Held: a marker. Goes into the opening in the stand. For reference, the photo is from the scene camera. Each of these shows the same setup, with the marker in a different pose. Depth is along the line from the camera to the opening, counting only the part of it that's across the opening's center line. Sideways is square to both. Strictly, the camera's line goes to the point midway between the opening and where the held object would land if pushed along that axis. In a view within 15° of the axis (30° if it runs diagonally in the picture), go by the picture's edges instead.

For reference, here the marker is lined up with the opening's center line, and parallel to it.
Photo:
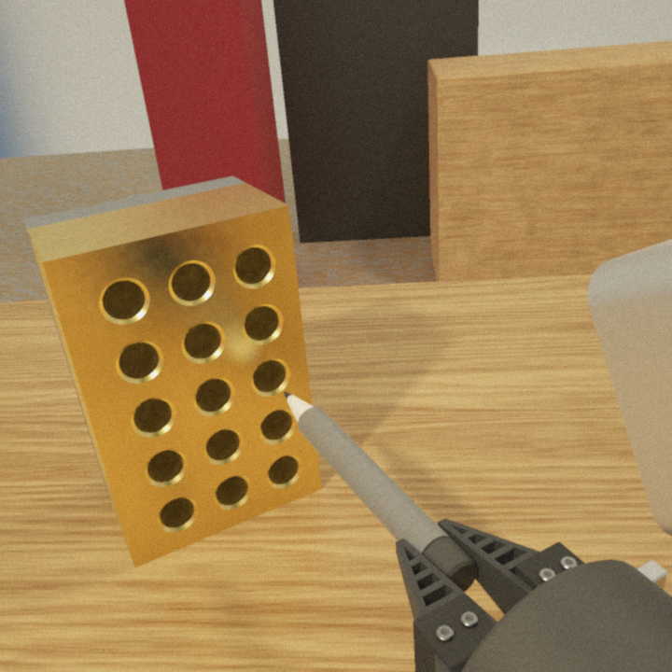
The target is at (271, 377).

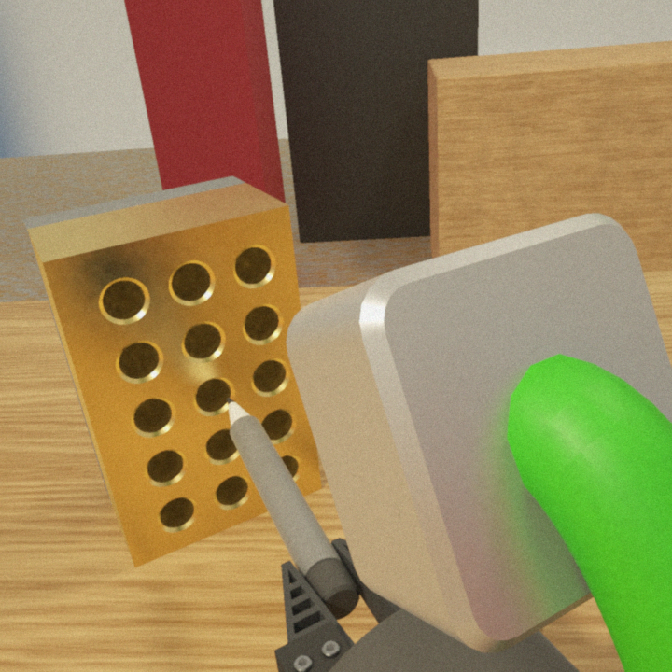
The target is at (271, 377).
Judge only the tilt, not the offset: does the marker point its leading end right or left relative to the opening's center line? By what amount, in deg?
Right, 5°
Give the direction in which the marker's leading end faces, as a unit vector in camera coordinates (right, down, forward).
[-0.39, -0.39, 0.83]

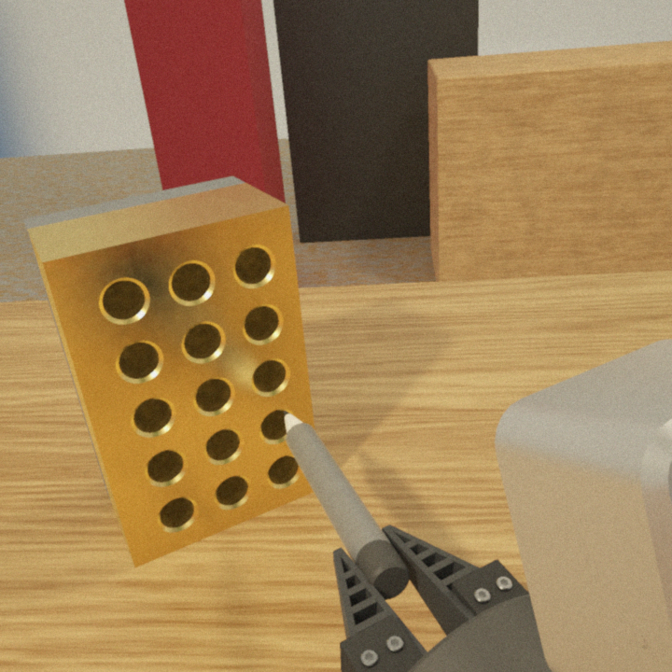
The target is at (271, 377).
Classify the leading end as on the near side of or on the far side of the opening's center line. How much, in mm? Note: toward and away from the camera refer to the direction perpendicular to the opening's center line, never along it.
Far side, 14 mm
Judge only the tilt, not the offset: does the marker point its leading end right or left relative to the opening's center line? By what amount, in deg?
Right, 5°
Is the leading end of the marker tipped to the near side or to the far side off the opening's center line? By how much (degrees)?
Far side, 11°
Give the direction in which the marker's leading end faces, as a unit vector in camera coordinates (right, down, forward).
[-0.32, -0.30, 0.90]

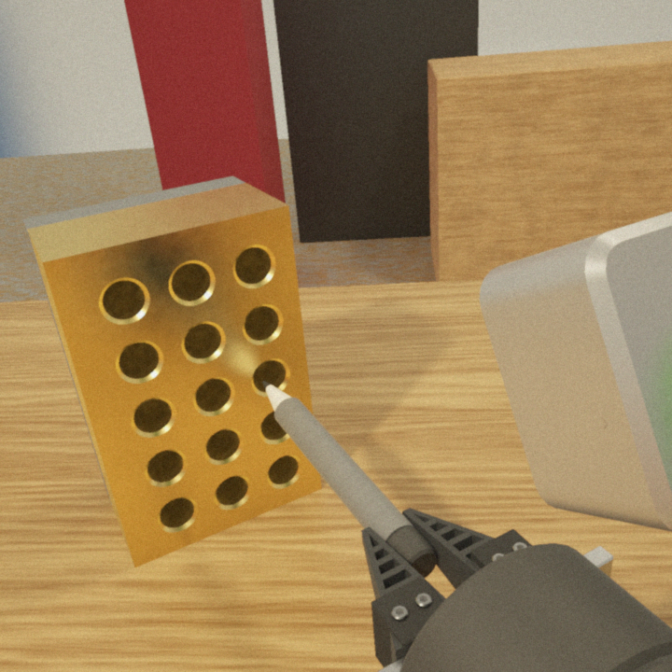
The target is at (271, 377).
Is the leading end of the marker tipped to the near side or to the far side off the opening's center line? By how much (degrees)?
Near side, 2°
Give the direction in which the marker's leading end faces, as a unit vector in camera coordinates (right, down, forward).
[-0.48, -0.41, 0.78]

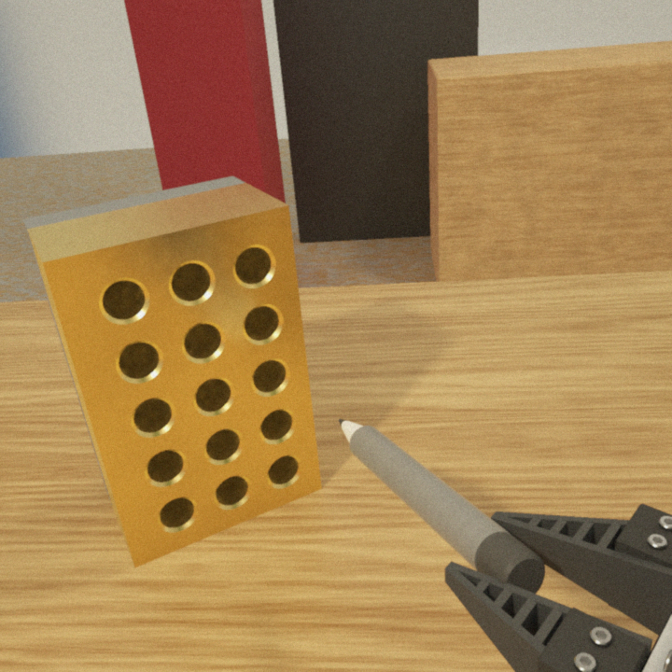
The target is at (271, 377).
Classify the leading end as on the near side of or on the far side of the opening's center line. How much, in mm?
Far side, 7 mm
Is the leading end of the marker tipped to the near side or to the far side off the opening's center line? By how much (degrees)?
Far side, 14°
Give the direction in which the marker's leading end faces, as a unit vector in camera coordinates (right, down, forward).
[-0.36, -0.20, 0.91]

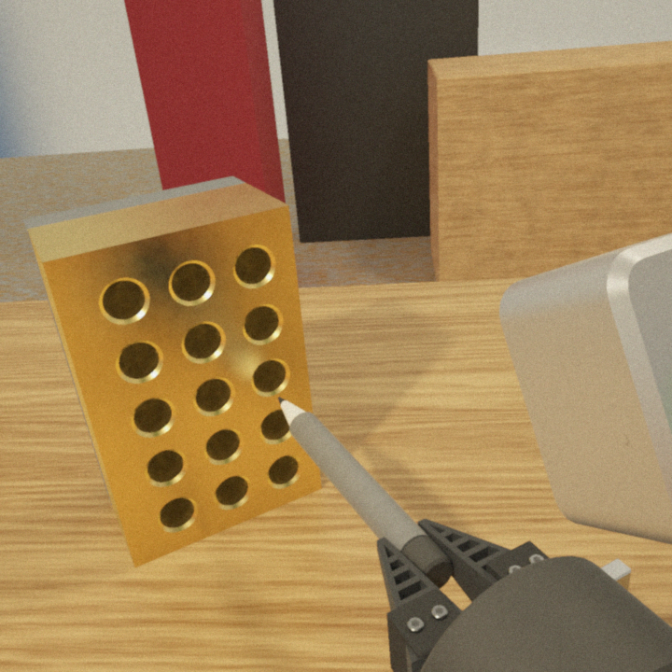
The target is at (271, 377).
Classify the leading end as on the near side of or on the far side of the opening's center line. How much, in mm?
Far side, 8 mm
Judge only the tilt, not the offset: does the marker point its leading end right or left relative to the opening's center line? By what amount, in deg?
0°
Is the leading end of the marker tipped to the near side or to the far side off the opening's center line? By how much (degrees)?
Far side, 1°
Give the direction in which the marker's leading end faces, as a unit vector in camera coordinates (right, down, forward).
[-0.46, -0.37, 0.81]

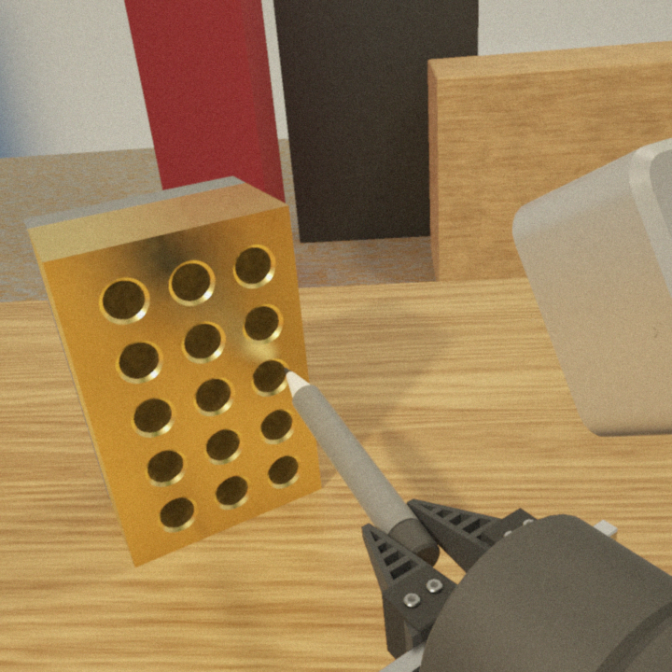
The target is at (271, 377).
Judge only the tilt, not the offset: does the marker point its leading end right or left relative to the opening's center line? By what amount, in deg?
Right, 6°
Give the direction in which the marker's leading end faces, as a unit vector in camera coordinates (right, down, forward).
[-0.40, -0.44, 0.80]
